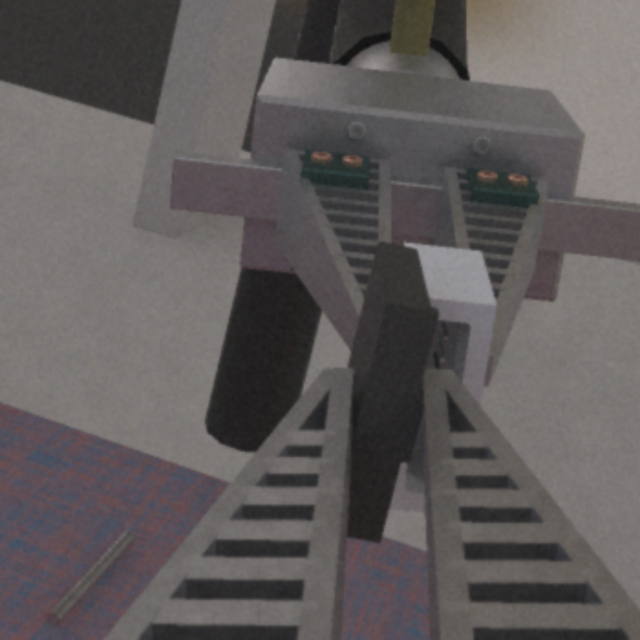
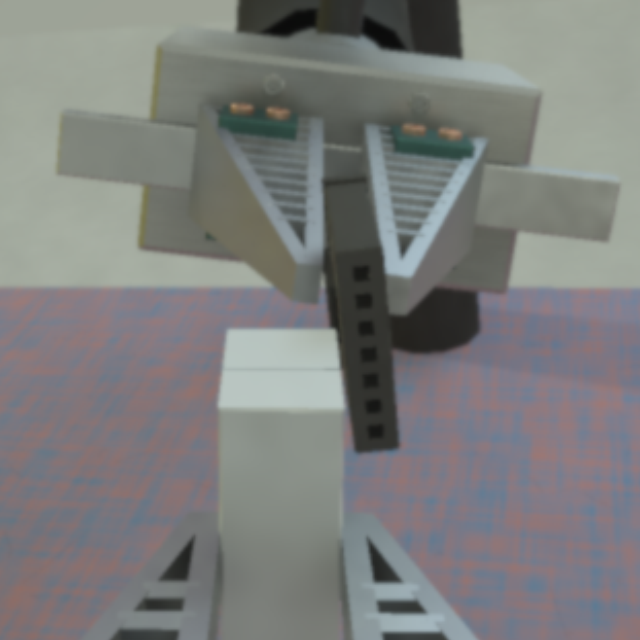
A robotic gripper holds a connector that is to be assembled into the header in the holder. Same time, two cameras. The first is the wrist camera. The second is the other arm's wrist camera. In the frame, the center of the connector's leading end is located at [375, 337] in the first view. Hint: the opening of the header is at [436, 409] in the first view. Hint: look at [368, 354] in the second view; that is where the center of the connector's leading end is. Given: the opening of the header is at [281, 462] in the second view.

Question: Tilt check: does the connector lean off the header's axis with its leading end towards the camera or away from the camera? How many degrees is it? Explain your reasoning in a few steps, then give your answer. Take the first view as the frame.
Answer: Leading end at [375, 337]
20 mm back along its center line: [380, 394]
If it were straight, that would be at [376, 402]
The difference has a component of 8.1 px towards the camera
At about 6.3 px/mm, that's 8.1 / 6.3 = 1.3 mm
Its tail end leans asin(1.3 / 20) = 4° that way, so its leading end points away from the camera
Final answer: away, 4°
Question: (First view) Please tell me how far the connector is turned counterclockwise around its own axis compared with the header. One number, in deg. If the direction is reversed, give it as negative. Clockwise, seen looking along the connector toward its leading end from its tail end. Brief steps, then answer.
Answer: Across its leading end, its midline runs from [355, 333] to [395, 341]
Matched to the header, that would run from [354, 335] to [395, 339]
So it's rolled about 6° clockwise
Final answer: -6
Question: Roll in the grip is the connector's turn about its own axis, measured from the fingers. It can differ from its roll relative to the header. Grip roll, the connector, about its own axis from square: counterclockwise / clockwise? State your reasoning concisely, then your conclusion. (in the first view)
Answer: Across its leading end, its midline runs from [355, 333] to [395, 341]
Square in the fingers, that would run from [354, 337] to [395, 337]
So it's rolled about 13° clockwise
Final answer: clockwise
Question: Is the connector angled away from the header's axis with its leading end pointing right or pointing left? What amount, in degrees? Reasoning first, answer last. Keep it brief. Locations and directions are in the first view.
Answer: Leading end at [375, 337]
20 mm back along its center line: [380, 394]
If it were straight, that would be at [376, 402]
The difference has a component of 5.0 px right
At about 6.97 px/mm, that's 5.0 / 6.97 = 0.7 mm
Its tail end leans asin(0.7 / 20) = 2° that way, so its leading end points left
Final answer: left, 2°
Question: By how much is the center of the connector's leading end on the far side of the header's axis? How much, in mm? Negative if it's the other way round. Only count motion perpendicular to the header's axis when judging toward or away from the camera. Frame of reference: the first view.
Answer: -16.6
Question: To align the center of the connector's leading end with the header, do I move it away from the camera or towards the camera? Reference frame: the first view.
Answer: away
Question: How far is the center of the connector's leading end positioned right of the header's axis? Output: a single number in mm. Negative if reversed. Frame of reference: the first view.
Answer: -9.3
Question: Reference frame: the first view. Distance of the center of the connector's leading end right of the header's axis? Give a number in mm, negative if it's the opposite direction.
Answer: -9.3
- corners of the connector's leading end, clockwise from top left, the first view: [378, 239], [418, 248], [372, 432], [333, 424]
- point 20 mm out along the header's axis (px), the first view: [445, 479]
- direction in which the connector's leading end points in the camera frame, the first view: [-0.05, -0.16, 0.99]
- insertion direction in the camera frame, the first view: [-0.02, -0.23, 0.97]
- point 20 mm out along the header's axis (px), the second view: [281, 399]
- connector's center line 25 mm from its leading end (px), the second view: [354, 282]
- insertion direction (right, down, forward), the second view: [-0.02, 0.29, -0.96]
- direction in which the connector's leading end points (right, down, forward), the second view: [0.00, 0.35, -0.94]
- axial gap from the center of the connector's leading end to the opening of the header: 4.7 mm
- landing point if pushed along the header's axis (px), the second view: [371, 368]
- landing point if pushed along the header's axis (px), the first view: [375, 324]
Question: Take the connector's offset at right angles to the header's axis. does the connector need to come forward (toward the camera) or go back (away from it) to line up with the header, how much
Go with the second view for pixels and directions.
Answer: back, 13.3 mm
